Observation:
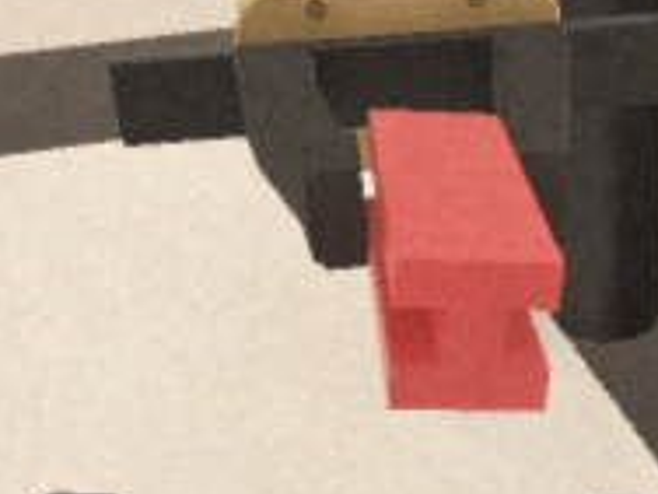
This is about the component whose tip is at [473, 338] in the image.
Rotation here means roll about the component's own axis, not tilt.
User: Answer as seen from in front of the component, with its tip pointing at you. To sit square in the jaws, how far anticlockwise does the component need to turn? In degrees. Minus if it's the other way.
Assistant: 7.2
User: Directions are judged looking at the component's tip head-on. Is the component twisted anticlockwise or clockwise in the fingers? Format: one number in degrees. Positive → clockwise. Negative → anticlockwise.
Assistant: 7.2
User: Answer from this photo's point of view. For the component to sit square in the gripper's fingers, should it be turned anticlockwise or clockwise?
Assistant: anticlockwise
